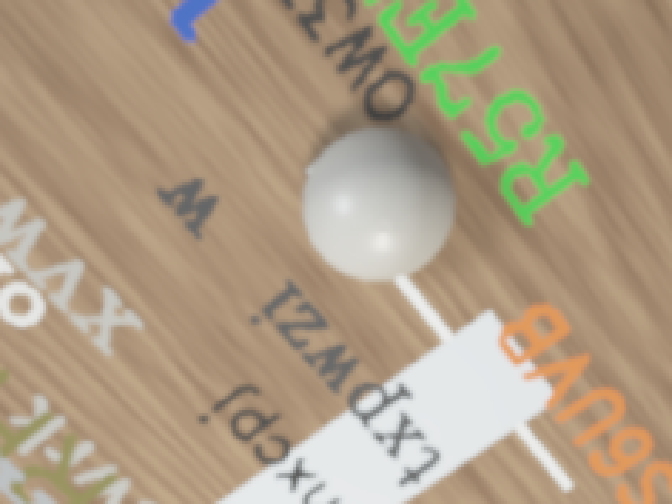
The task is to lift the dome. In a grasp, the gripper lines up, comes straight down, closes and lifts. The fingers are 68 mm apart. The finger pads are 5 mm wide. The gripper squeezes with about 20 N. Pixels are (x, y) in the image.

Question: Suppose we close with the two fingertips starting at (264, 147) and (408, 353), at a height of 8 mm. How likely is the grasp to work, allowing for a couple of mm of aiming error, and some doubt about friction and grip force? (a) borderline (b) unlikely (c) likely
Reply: b
